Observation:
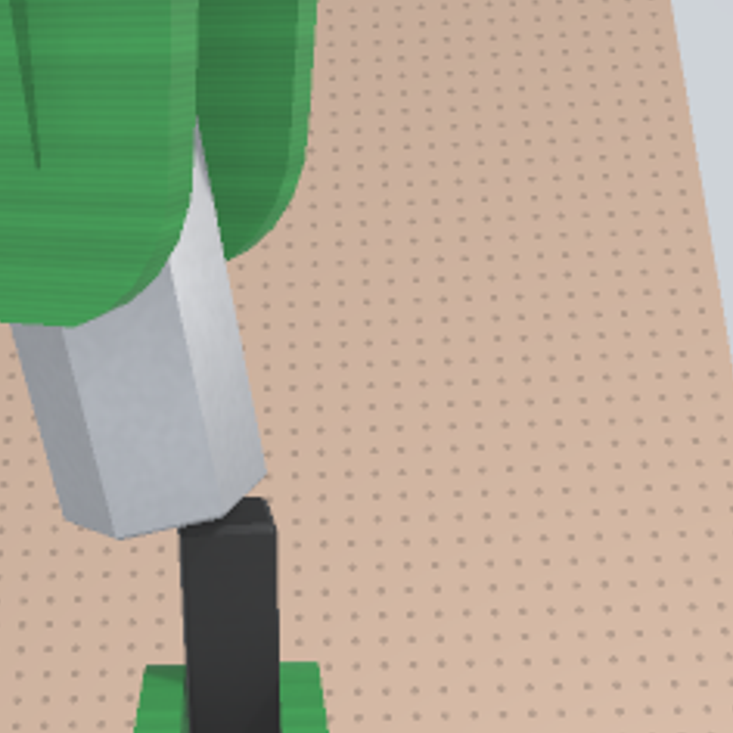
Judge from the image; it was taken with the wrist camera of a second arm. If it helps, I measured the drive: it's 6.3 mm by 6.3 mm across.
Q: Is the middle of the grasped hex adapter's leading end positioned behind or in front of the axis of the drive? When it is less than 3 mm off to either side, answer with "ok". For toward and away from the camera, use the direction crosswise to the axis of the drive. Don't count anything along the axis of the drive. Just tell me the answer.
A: ok
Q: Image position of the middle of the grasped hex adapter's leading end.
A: (166,500)
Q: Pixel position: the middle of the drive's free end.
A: (225,511)
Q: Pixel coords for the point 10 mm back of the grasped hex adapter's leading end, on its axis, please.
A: (130,349)
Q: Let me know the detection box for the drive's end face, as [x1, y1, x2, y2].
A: [182, 496, 270, 528]
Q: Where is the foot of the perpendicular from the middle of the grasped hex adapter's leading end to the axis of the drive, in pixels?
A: (224,493)
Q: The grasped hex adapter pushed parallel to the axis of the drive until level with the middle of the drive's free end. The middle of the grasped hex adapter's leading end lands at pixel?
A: (167,518)
